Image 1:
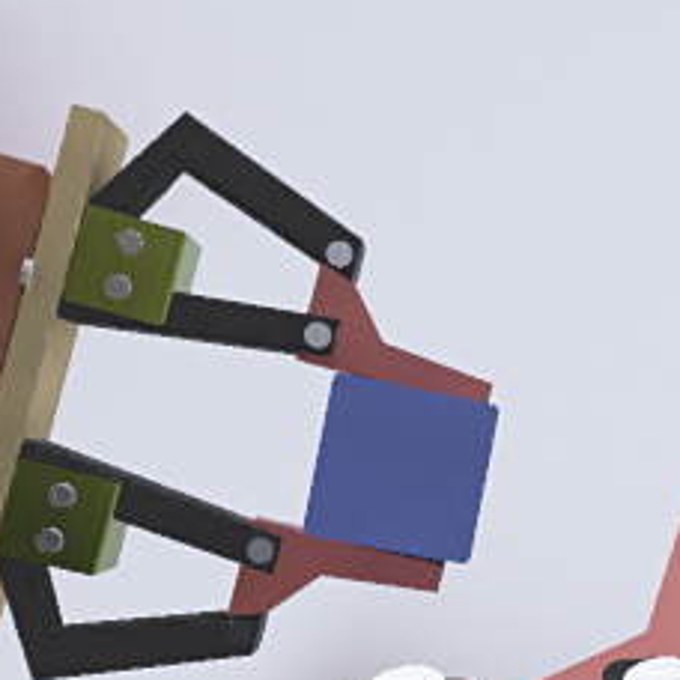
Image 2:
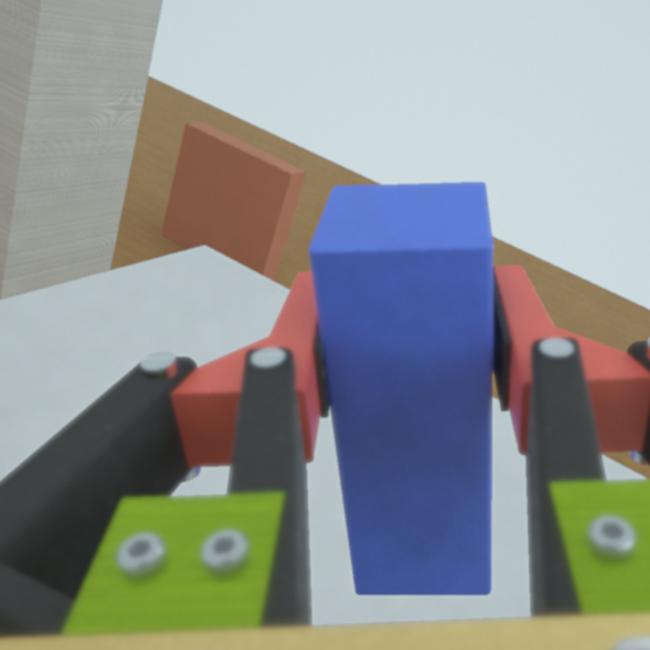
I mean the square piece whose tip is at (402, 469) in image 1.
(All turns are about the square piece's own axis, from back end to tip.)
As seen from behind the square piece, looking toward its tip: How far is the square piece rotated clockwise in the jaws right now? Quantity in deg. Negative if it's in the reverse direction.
4
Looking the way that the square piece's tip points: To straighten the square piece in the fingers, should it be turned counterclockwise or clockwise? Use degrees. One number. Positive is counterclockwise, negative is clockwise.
4
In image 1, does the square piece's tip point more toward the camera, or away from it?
toward
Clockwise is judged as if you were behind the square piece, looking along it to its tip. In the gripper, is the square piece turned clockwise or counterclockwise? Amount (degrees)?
4° clockwise
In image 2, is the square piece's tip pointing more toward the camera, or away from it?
away
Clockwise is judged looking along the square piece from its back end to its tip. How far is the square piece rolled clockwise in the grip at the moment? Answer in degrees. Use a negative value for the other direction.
4
